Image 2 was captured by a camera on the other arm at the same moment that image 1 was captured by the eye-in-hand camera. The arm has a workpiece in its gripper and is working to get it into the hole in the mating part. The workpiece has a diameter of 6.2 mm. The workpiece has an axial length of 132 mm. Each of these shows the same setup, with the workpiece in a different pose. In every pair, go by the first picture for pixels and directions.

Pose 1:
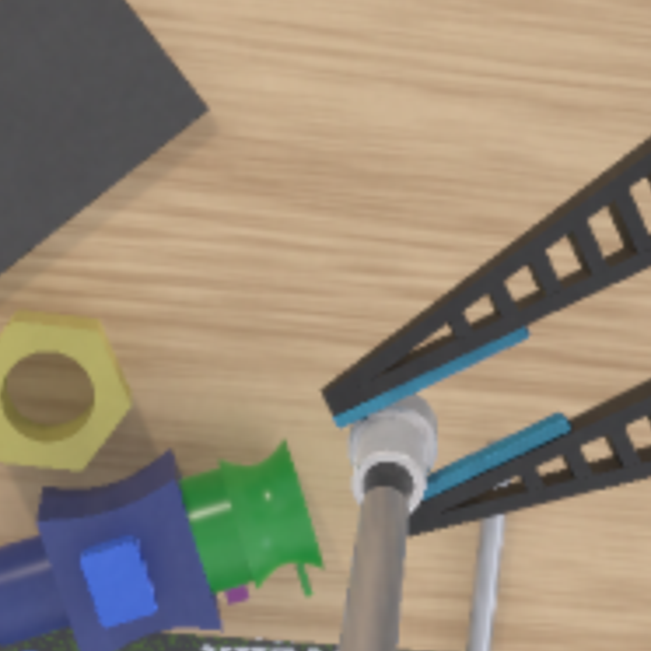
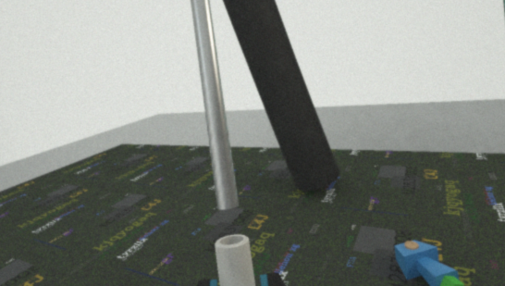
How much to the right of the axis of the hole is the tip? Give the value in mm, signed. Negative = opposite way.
-0.1
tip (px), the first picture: (384, 509)

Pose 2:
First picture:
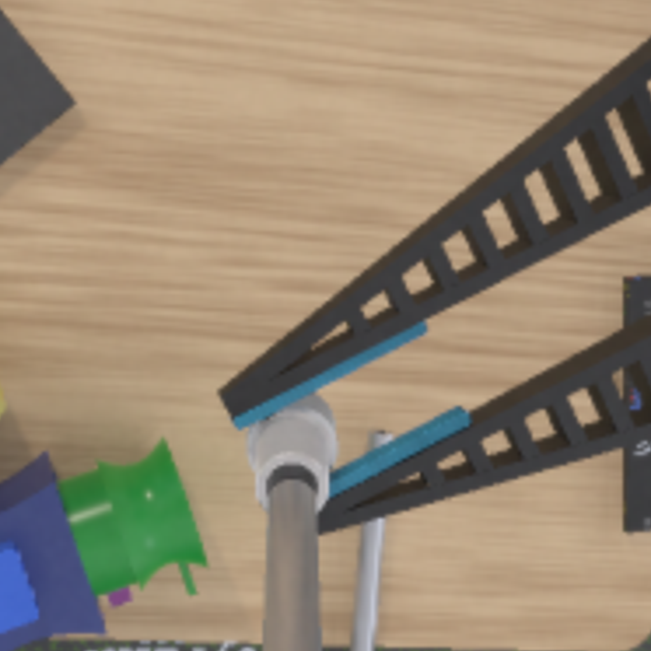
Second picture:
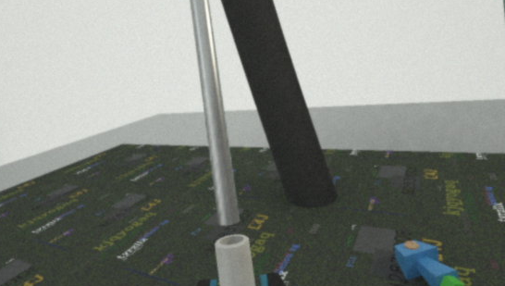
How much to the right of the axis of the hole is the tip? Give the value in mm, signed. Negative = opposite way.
0.0
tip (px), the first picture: (292, 502)

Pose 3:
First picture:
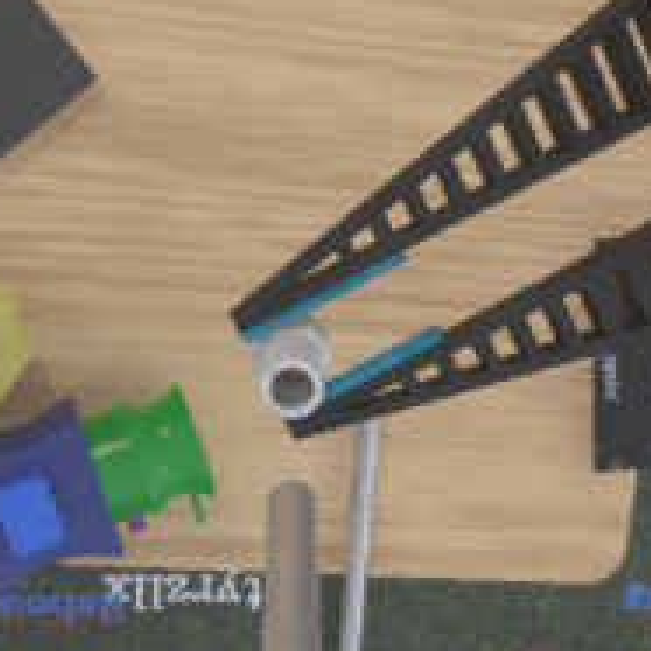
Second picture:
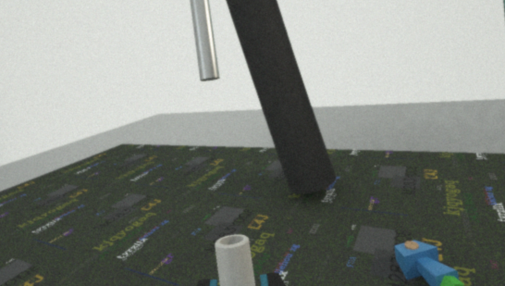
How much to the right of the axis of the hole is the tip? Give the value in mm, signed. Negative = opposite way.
0.0
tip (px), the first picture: (292, 502)

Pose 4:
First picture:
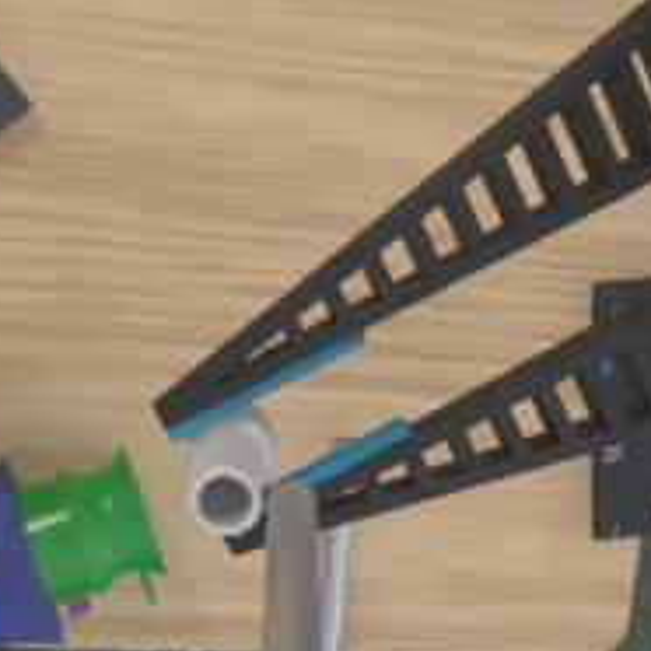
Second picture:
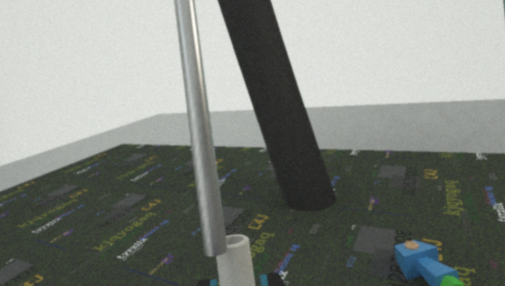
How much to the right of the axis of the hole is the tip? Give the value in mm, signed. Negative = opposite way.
8.6
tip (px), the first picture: (292, 502)
